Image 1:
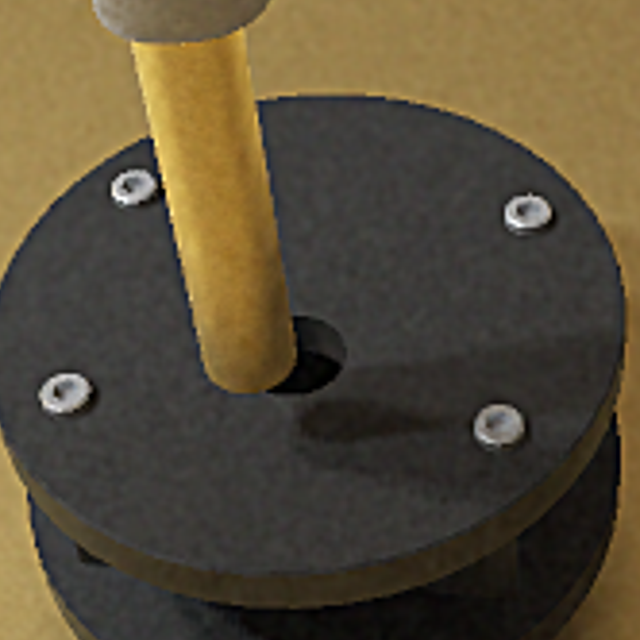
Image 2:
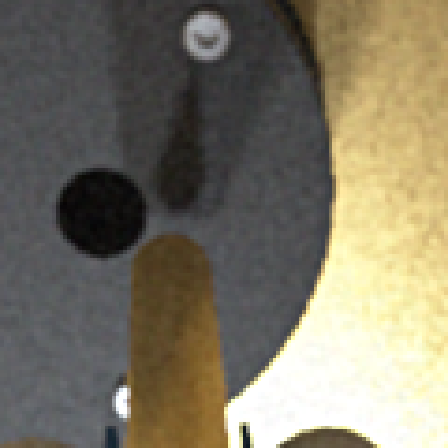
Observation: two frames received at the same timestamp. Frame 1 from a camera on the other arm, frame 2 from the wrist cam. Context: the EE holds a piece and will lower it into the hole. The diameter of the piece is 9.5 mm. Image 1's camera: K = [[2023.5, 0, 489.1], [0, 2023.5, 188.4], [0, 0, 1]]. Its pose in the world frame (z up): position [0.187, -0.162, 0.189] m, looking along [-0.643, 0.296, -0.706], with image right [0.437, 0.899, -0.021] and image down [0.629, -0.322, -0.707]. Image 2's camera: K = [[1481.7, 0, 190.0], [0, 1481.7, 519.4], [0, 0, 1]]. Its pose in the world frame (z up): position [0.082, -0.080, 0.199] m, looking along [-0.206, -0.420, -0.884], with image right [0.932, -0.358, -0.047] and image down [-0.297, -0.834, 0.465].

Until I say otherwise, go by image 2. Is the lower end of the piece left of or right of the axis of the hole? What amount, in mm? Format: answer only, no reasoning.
Right, 9.9 mm

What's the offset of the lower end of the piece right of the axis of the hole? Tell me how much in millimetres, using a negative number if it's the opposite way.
9.9

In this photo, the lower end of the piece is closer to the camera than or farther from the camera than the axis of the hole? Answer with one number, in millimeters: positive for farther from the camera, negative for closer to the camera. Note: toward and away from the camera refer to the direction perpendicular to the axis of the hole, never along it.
1.1

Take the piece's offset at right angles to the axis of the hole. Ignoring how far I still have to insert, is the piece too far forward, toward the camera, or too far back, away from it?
It's too far back.

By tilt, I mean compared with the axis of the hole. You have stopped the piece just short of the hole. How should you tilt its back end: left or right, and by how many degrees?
Left, 4°

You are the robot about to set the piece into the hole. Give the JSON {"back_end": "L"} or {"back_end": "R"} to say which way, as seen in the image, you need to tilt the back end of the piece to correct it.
{"back_end": "L"}
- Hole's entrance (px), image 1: (294, 355)
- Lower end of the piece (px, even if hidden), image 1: (251, 361)
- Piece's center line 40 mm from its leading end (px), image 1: (199, 96)
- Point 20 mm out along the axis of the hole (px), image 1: (277, 229)
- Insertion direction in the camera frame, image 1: [0.02, 0.71, 0.71]
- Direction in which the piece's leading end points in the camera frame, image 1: [0.03, 0.65, 0.76]
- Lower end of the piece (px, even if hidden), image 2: (170, 269)
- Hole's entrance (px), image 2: (101, 213)
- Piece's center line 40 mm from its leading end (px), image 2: (177, 407)
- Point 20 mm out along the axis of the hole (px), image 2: (83, 264)
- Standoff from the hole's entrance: 10.2 mm
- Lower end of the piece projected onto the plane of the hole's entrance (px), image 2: (175, 243)
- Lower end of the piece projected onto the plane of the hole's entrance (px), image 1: (261, 423)
